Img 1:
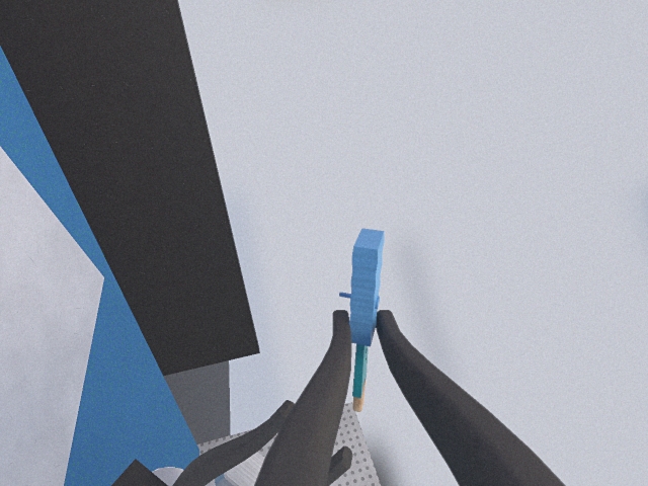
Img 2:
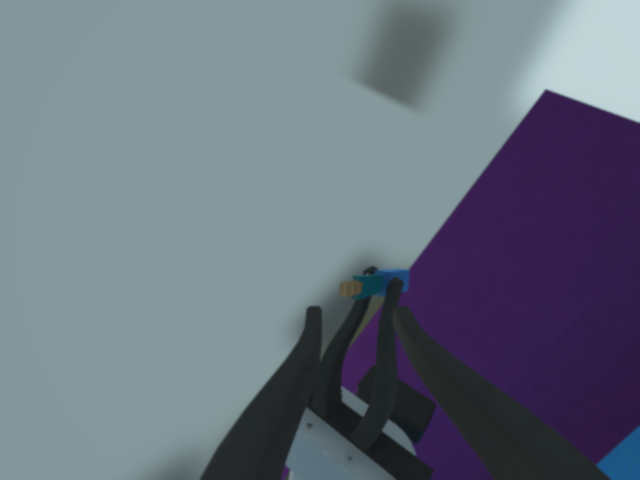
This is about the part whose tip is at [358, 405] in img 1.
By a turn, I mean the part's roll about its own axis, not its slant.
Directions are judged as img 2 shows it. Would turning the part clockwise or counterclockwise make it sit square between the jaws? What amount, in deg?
Clockwise, 16°
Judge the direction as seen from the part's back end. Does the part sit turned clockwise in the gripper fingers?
Yes
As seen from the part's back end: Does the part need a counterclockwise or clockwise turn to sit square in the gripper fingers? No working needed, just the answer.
Counterclockwise
